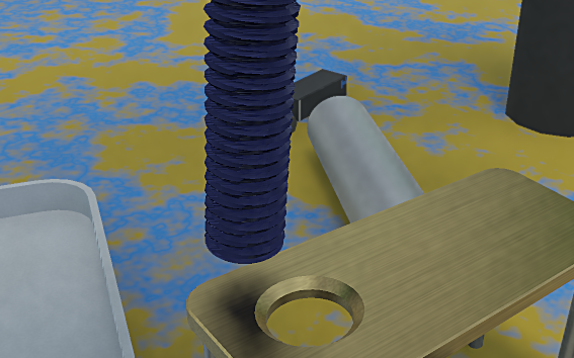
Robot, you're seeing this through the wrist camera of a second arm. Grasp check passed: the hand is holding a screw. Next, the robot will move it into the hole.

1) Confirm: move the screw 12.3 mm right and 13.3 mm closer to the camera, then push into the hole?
No. Swing the screw's upper end 4° left, pivoting on its leading end. Then make that move, and push it straight in.
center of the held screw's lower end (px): [244, 242]
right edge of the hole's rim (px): [354, 306]
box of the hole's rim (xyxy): [265, 281, 354, 339]
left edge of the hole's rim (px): [265, 311]
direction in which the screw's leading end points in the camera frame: [-0.14, 0.85, 0.51]
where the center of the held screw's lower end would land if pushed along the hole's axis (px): [246, 270]
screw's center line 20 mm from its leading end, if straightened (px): [240, 153]
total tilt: 4°
